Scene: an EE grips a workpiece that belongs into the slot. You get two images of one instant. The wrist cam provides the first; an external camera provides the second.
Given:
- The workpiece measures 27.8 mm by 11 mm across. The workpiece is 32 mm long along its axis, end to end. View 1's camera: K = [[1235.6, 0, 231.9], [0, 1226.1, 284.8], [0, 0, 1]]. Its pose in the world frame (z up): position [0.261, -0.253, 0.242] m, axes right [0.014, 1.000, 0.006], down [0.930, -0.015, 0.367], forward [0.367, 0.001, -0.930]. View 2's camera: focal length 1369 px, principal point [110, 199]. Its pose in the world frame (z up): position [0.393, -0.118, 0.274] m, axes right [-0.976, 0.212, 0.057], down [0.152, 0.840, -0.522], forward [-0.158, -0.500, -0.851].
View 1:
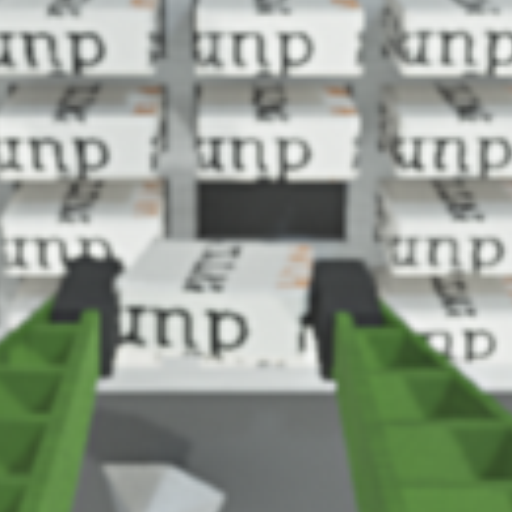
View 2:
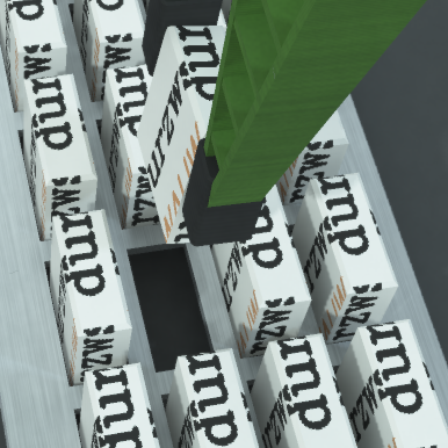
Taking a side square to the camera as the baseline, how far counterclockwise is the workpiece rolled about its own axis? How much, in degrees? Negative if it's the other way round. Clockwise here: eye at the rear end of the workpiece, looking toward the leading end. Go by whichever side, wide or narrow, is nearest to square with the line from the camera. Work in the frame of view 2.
+27.1
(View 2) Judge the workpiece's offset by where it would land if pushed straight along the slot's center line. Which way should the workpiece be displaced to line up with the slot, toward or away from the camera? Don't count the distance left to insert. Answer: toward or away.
toward
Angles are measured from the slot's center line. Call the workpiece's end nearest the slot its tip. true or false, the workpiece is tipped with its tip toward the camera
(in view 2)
true
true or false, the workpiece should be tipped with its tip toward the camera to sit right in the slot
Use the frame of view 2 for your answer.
false
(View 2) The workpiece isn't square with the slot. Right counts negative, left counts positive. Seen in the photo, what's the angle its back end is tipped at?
-5.0°
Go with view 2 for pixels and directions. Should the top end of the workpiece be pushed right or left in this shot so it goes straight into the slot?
Left.
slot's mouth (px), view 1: [272, 210]
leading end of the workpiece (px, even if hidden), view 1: [231, 273]
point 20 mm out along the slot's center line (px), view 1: [276, 243]
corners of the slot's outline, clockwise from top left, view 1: [195, 177], [350, 177], [347, 241], [195, 242]
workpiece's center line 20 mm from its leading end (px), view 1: [218, 302]
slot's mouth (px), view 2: [170, 304]
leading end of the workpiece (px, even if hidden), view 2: [176, 189]
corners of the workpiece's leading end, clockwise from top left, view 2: [141, 140], [183, 139], [213, 240], [169, 242]
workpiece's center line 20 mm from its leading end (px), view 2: [198, 122]
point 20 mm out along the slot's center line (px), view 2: [179, 260]
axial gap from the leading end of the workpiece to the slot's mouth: 34 mm
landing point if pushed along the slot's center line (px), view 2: [161, 272]
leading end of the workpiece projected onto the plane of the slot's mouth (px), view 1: [230, 211]
